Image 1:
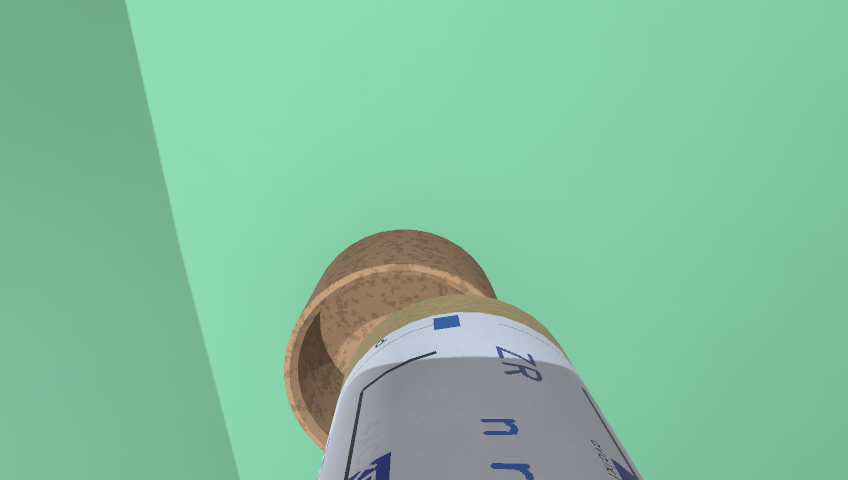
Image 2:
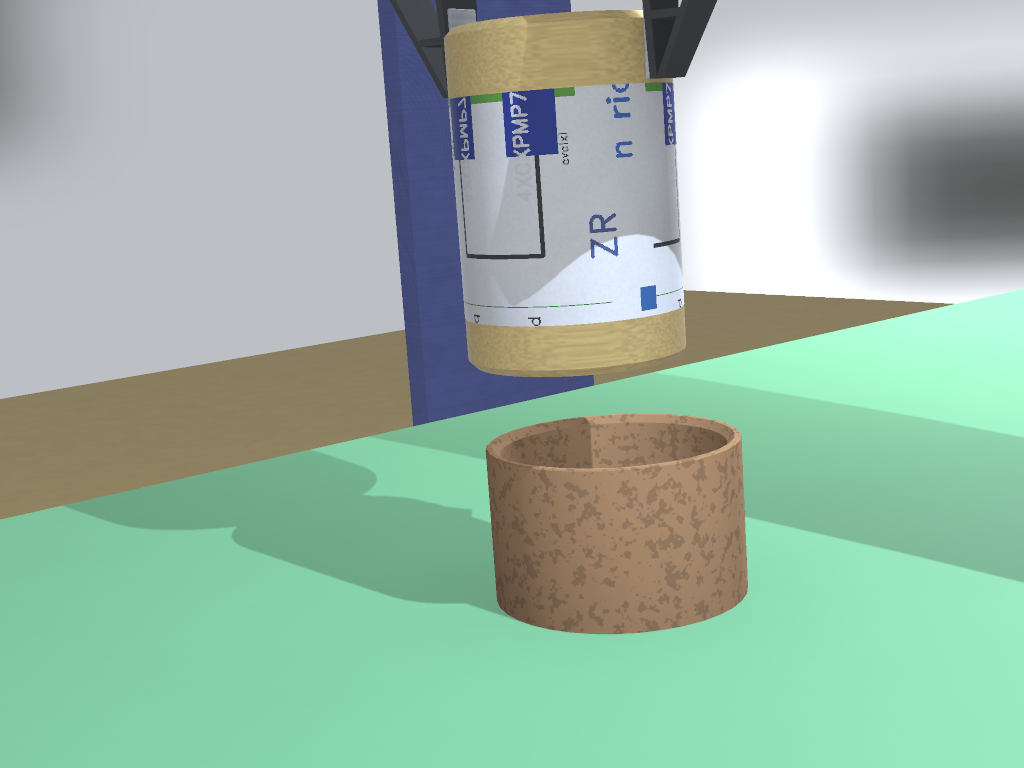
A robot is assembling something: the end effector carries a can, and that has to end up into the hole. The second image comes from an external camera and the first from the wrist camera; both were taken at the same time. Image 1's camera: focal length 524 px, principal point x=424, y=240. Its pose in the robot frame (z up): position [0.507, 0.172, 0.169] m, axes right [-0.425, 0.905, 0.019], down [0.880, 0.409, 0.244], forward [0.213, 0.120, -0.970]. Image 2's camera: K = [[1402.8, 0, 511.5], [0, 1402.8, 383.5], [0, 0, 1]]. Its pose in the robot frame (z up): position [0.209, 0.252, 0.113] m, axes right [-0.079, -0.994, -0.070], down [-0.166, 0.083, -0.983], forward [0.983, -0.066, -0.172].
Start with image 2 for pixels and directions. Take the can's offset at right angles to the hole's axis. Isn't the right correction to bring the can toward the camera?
No

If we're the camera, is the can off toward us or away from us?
toward us

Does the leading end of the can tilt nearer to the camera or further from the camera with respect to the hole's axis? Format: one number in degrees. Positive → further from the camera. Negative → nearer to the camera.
0

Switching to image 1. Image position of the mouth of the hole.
x=402, y=377

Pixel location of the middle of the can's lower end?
x=457, y=400

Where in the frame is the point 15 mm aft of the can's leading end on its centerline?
x=463, y=438

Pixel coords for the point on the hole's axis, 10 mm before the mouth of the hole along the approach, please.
x=401, y=395

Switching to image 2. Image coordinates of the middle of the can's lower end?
x=577, y=358

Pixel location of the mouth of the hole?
x=612, y=439

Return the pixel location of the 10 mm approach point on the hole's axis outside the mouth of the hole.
x=610, y=403

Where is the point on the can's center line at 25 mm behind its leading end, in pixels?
x=571, y=262

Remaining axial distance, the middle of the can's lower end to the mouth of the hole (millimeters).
24.8 mm

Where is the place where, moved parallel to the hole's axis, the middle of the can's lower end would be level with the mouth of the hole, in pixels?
x=583, y=452

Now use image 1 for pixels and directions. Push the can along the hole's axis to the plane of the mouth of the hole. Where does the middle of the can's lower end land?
x=450, y=354

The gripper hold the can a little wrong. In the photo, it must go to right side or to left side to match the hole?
Left side
